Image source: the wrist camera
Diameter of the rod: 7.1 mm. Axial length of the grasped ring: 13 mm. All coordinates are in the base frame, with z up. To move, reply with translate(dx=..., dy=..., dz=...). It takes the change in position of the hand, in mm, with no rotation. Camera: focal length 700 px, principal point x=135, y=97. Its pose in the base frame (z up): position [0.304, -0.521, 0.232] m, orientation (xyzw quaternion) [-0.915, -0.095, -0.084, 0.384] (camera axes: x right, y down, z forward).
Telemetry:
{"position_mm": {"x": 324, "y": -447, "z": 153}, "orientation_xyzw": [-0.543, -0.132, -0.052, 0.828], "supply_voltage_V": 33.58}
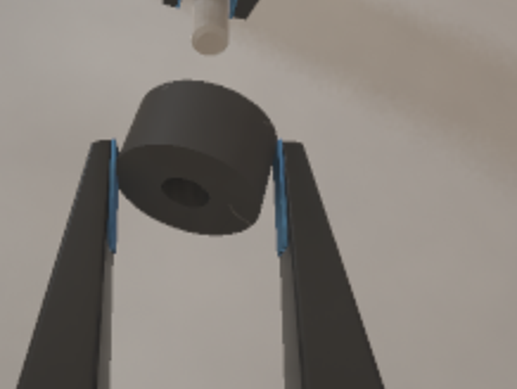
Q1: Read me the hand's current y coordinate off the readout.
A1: -447 mm
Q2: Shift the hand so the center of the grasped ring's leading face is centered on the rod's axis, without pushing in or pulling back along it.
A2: translate(dx=0, dy=0, dz=2)
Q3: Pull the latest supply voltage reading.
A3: 33.58 V
